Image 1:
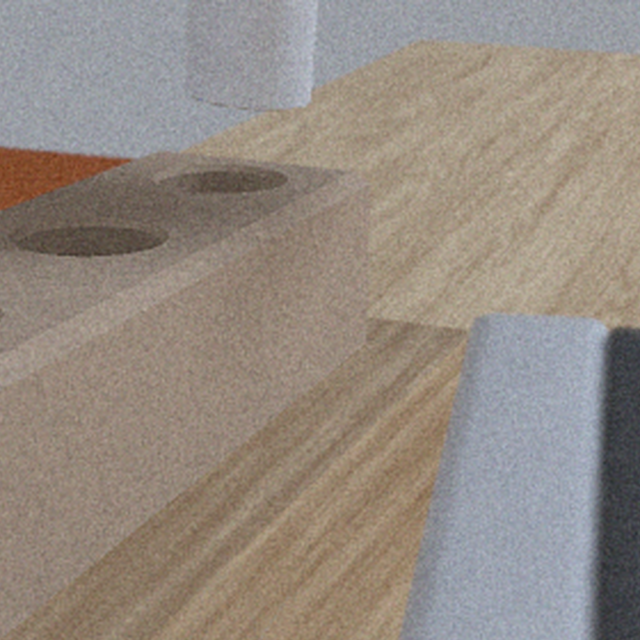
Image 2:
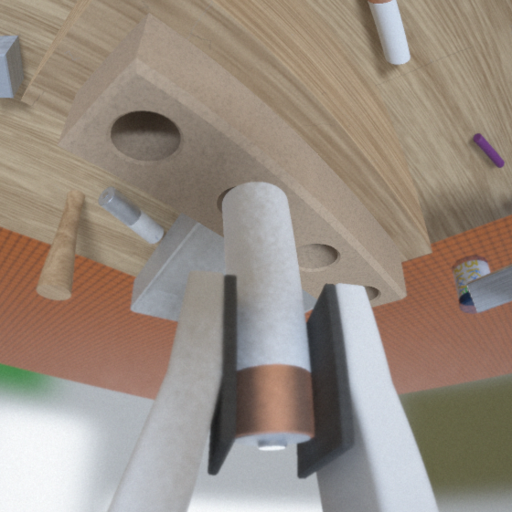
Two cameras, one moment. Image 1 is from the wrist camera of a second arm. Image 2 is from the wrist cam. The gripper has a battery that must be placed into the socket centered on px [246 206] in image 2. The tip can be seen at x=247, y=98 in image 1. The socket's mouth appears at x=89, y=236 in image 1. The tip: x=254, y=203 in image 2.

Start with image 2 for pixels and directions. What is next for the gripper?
Swing the battery's back end 4° left and 3° away from the camera, pivoting on its tip. Move the battery 2.1 mm left and 19.1 mm away from the camera. Then push it straight in.
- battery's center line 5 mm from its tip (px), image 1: x=249, y=52
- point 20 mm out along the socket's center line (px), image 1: x=77, y=49
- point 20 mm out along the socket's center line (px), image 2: x=247, y=269
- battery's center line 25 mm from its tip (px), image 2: x=265, y=304
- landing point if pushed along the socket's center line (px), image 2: x=252, y=157
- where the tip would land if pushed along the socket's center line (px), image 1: x=248, y=223
